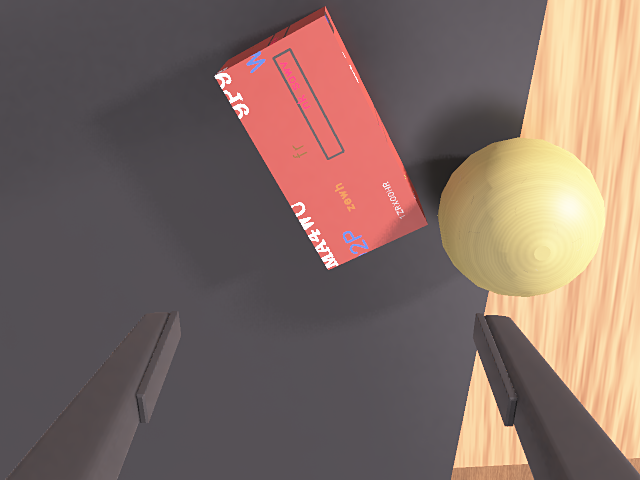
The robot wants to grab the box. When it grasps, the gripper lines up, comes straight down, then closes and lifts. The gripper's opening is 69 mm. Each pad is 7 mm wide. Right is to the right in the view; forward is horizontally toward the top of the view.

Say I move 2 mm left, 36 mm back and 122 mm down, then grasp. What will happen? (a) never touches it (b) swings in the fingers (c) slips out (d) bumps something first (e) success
c
